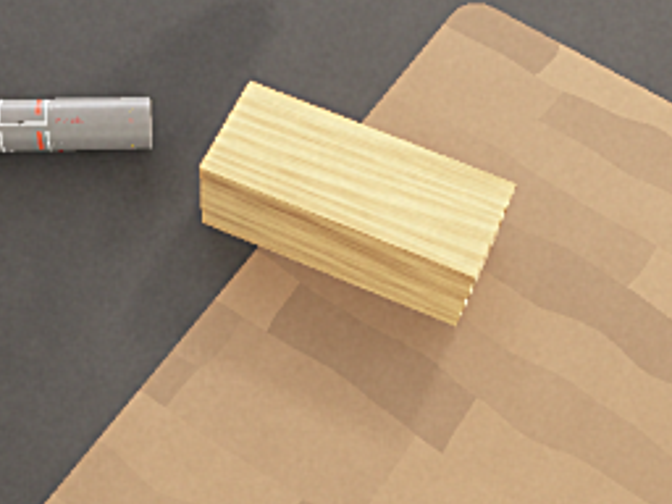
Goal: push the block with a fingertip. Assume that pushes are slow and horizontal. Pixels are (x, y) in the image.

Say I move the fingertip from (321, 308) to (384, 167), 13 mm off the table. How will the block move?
It slides, and turns counterclockwise by about 35° (seen from above).
